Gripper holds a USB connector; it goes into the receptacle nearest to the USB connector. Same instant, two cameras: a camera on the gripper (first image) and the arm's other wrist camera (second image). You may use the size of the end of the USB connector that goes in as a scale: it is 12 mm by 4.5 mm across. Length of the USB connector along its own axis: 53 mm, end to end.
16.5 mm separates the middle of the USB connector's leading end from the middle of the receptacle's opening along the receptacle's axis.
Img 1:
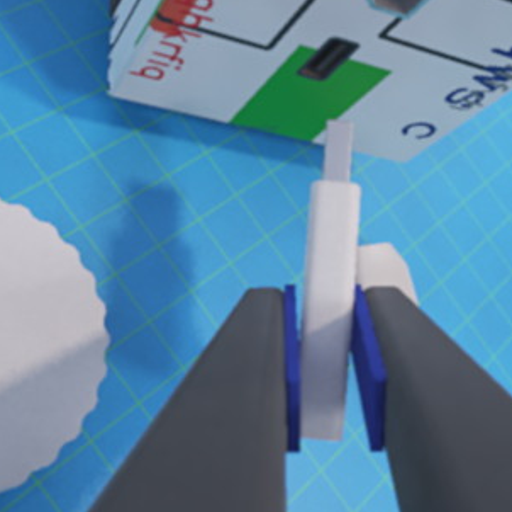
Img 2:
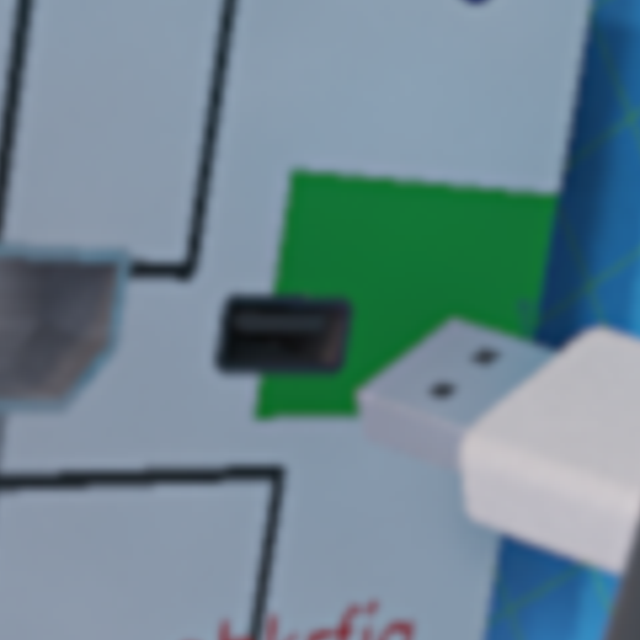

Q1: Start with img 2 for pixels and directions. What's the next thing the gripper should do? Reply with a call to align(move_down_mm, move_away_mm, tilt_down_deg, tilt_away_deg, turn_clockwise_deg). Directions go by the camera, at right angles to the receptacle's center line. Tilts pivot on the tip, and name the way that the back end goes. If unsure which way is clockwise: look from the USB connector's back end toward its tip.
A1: align(-0.3, 2.1, -1, -9, 28)
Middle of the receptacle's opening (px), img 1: (327, 59)
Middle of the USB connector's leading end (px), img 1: (338, 133)
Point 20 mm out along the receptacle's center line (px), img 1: (332, 155)
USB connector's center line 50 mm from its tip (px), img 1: (317, 418)
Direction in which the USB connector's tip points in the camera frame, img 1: [0.08, -0.97, 0.24]
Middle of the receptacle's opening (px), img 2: (285, 335)
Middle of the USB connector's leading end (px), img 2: (408, 378)
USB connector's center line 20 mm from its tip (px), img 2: (622, 451)
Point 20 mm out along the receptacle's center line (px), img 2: (459, 390)
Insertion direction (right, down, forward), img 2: [-0.78, -0.24, 0.57]
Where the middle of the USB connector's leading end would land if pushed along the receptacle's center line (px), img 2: (266, 333)
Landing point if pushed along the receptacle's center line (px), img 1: (333, 54)
